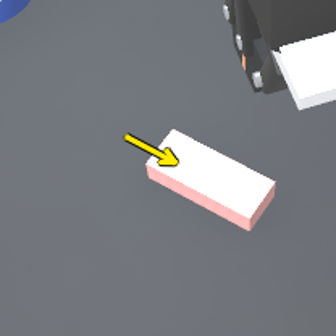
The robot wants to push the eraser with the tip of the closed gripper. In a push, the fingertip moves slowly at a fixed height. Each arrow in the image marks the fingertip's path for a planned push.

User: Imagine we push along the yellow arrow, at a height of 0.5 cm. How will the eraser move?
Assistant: It slides along with almost no turn.

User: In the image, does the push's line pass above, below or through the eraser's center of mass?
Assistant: Through it

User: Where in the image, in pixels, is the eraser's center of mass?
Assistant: (210, 179)
